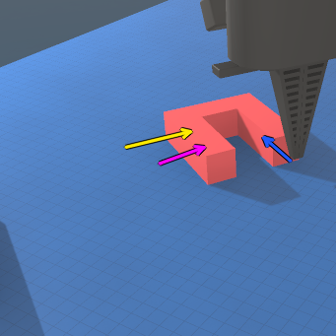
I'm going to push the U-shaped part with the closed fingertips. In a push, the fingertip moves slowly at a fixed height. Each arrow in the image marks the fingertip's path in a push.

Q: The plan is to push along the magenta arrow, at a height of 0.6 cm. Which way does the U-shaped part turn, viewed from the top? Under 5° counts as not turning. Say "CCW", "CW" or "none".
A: none
